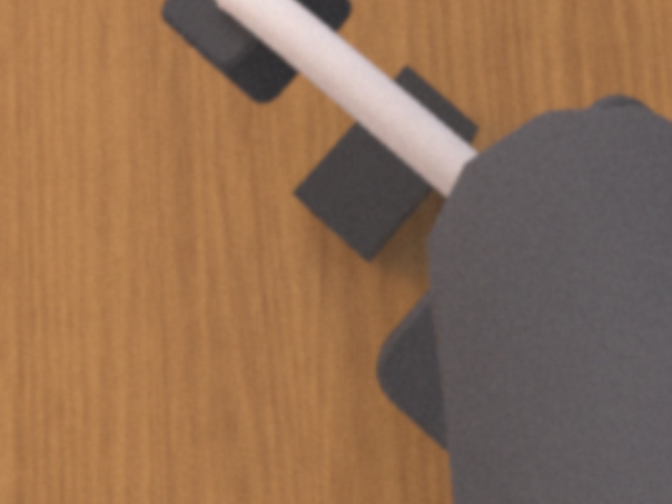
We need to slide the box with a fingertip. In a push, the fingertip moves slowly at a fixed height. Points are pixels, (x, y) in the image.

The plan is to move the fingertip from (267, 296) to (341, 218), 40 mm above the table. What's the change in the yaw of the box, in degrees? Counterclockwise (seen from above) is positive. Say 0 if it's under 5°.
0
